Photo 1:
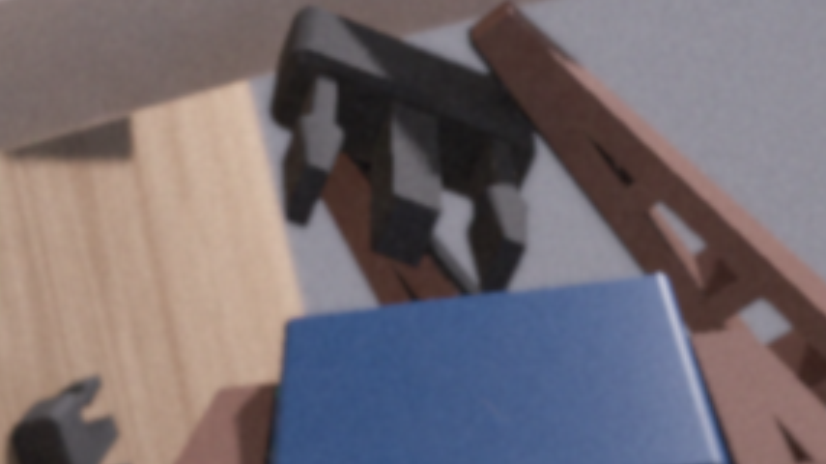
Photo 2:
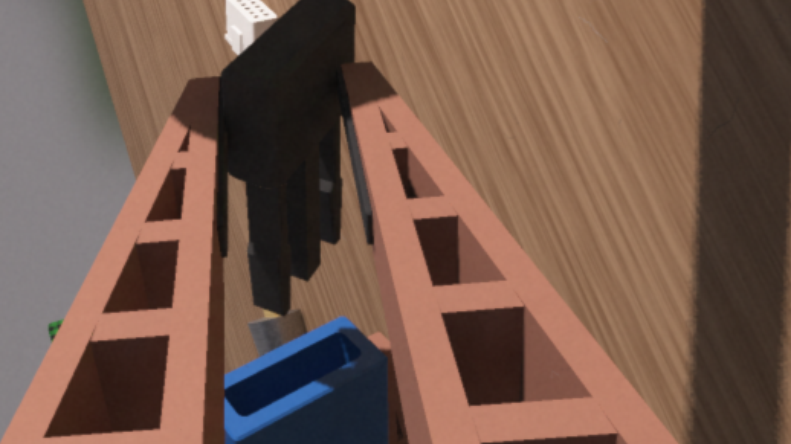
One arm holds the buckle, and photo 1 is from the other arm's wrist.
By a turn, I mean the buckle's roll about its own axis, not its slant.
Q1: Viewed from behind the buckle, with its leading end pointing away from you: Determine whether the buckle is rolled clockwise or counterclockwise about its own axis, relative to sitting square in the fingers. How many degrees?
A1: 31 deg clockwise
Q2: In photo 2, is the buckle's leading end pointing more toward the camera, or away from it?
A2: Away
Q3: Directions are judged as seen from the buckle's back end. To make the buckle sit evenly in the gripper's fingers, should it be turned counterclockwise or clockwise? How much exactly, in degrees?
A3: 31 deg counterclockwise
